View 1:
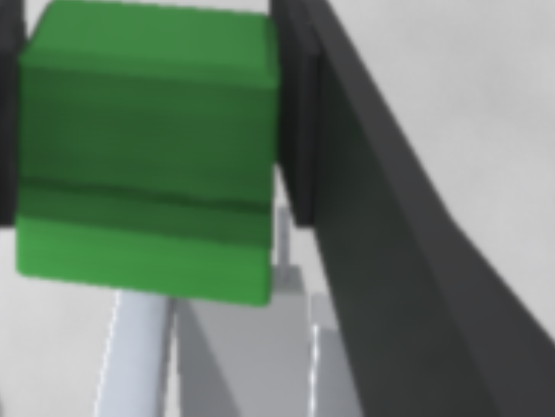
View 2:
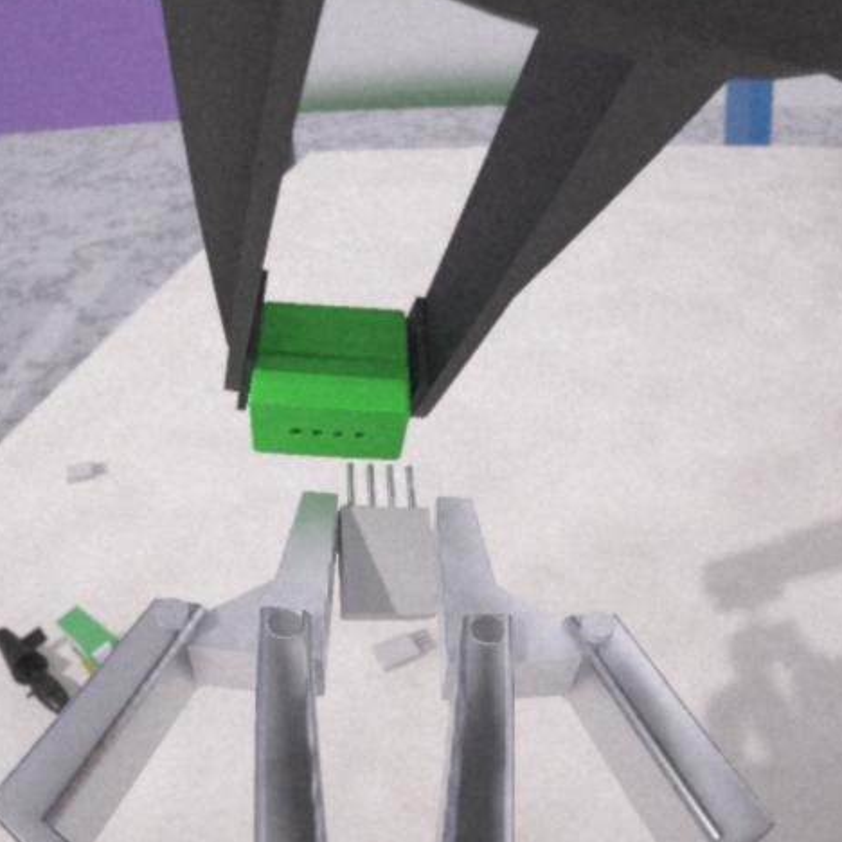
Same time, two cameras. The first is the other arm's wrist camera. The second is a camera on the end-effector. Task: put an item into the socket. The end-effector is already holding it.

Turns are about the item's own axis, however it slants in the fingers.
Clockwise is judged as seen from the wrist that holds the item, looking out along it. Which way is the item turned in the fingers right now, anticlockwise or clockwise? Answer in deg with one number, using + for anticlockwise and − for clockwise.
-11

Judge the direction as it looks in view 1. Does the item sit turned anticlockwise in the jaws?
Yes

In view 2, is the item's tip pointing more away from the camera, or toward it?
Away

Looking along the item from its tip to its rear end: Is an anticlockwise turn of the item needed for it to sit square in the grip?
No
